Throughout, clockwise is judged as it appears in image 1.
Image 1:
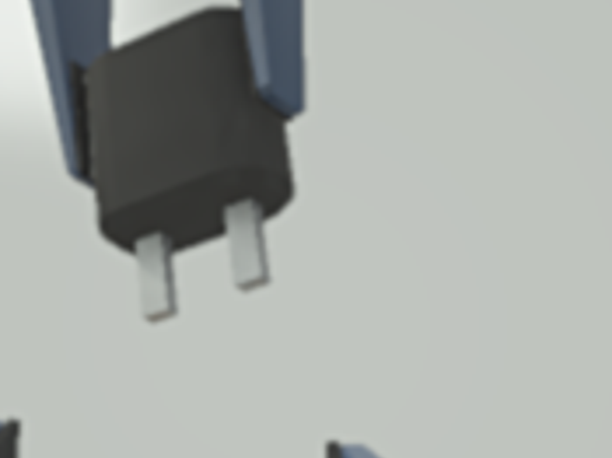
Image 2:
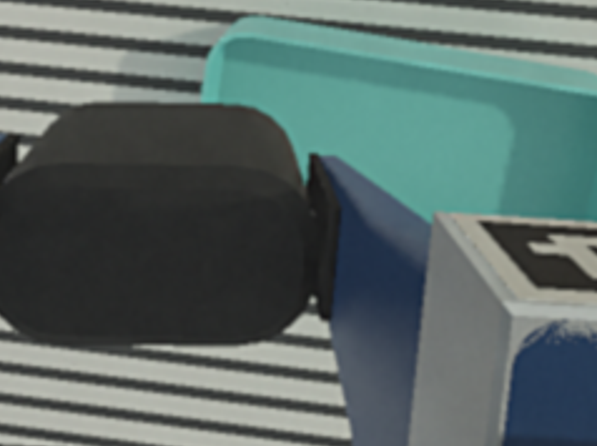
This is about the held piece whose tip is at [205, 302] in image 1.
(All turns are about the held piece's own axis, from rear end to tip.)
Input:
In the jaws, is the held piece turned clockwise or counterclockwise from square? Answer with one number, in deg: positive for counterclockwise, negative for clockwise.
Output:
-3
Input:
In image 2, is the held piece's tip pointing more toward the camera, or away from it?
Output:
Away
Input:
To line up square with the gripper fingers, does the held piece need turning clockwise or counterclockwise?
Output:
Counterclockwise
